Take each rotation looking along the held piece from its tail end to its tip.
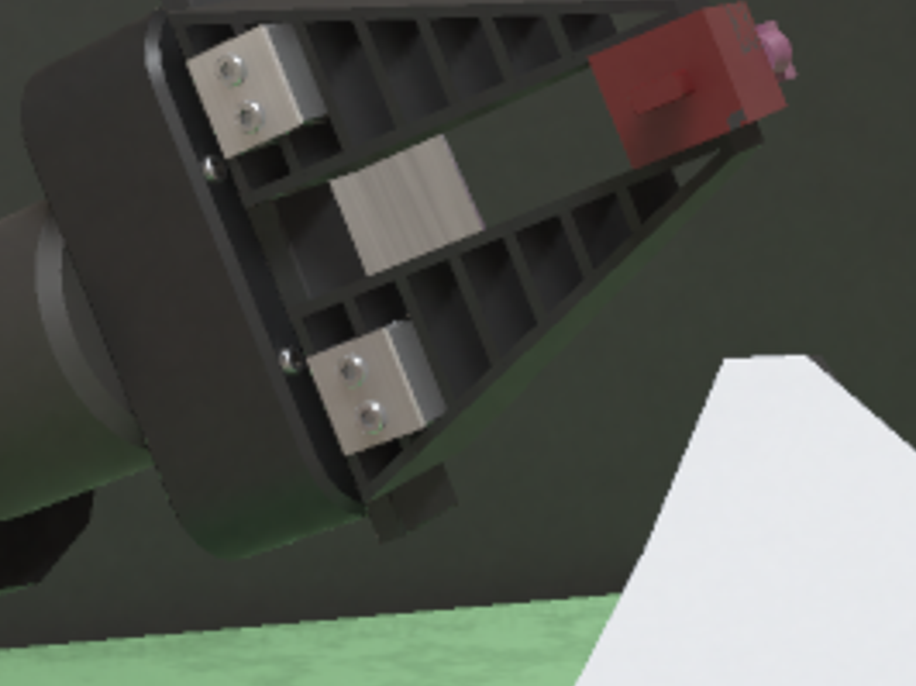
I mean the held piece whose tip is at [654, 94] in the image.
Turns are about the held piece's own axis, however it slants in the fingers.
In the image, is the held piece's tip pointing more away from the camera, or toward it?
toward
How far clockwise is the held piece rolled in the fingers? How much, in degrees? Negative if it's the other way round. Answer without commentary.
0
